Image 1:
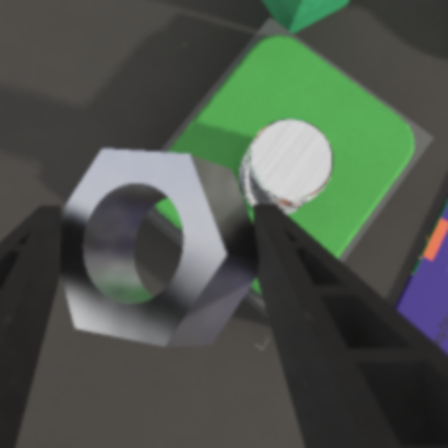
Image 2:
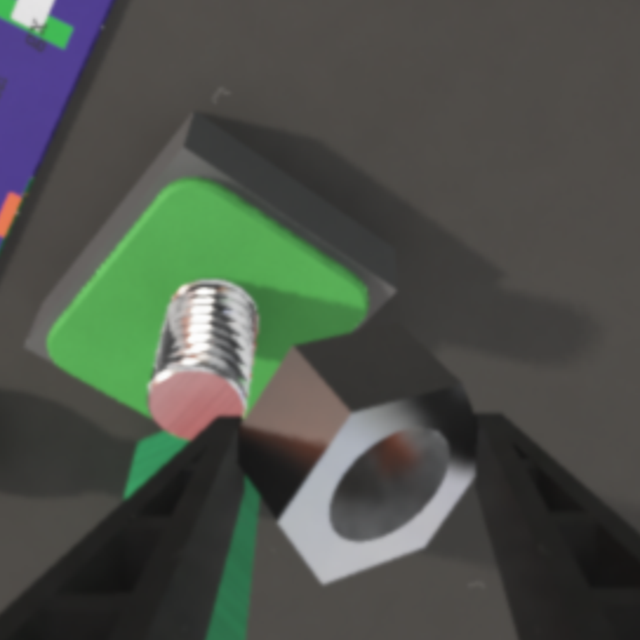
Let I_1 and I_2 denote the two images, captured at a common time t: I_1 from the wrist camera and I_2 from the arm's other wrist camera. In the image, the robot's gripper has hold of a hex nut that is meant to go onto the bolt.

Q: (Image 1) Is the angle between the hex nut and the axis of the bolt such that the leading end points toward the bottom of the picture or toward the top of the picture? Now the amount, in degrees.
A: 0°
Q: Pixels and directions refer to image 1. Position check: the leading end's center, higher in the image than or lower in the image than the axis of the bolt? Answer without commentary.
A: lower
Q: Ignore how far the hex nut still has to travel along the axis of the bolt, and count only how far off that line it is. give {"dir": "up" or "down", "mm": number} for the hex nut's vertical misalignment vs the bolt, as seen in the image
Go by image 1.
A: {"dir": "down", "mm": 23.3}
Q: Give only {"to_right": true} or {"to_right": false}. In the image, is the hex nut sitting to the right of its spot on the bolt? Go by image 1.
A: {"to_right": false}
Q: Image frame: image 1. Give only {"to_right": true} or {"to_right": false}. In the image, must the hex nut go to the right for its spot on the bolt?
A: {"to_right": true}
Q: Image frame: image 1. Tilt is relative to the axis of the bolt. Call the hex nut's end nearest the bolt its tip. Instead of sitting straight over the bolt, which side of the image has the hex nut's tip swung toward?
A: Right
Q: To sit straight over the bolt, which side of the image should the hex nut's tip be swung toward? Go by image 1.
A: Left
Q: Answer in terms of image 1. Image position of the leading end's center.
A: (179, 249)
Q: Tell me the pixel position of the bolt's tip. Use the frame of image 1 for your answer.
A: (292, 157)
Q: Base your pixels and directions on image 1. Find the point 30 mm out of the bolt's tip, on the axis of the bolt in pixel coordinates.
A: (316, 128)
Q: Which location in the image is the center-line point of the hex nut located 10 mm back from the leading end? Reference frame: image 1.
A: (152, 245)
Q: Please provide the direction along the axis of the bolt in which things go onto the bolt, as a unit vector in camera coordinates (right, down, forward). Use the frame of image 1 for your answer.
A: [0.00, 0.28, 0.96]
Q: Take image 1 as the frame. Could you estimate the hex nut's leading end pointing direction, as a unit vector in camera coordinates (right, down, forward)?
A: [0.51, 0.25, 0.82]
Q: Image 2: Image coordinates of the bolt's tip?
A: (196, 406)
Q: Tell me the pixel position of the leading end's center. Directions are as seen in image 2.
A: (332, 416)
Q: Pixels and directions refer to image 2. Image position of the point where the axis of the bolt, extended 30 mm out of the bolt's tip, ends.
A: (173, 526)
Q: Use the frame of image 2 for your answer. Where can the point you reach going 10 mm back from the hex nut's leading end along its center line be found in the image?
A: (365, 455)
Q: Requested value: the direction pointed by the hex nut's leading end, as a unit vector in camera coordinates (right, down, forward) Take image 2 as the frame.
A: [-0.51, -0.48, 0.71]
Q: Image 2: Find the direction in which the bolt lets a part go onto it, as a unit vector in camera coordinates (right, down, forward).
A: [-0.01, -0.56, 0.83]
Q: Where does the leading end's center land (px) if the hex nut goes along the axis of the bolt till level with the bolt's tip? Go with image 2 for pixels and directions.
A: (335, 309)
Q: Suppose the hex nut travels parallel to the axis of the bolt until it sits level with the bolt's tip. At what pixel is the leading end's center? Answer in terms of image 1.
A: (176, 260)
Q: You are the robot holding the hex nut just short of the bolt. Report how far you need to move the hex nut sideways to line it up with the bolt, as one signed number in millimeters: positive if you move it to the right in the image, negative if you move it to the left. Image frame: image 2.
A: -23.6 mm
